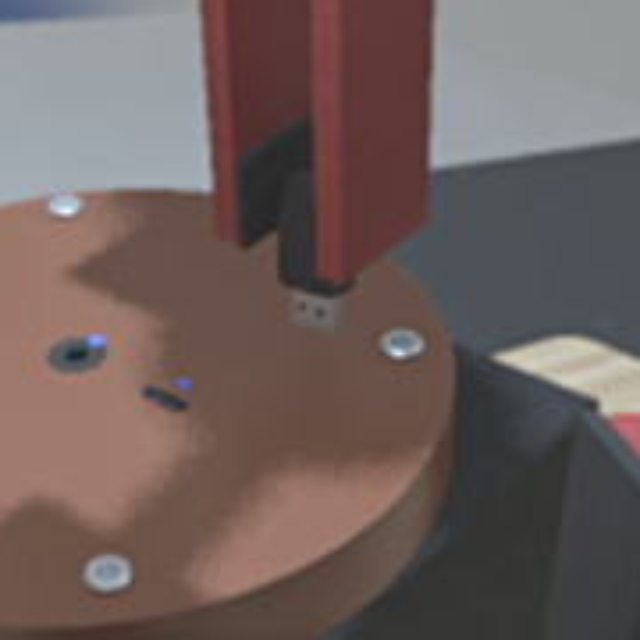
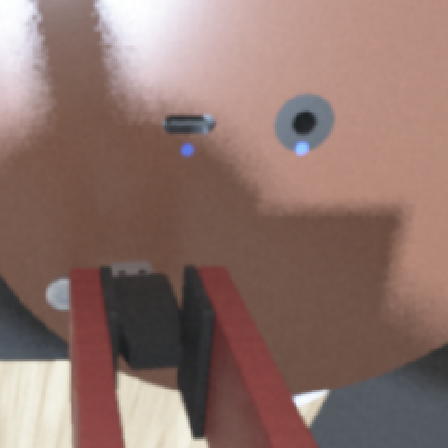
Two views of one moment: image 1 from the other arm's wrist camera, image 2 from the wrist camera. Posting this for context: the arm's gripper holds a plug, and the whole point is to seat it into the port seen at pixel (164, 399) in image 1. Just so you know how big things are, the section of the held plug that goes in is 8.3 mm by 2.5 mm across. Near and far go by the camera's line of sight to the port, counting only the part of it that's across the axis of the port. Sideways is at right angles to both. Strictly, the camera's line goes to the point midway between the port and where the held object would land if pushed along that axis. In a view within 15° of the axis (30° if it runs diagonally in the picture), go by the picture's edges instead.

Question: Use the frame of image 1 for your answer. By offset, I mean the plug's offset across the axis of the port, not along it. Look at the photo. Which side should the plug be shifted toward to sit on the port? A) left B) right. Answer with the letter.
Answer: A
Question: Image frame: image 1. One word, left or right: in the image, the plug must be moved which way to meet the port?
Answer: left
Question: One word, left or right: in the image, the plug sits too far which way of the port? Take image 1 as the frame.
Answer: right
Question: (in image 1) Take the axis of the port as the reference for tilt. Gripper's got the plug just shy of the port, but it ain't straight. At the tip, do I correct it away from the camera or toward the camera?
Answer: Away
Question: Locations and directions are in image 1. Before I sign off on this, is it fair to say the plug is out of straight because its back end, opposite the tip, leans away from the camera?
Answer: Yes
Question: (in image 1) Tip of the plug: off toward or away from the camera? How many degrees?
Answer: Toward, 9°
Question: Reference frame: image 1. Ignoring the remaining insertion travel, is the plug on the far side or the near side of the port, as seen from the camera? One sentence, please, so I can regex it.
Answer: It is on the far side.
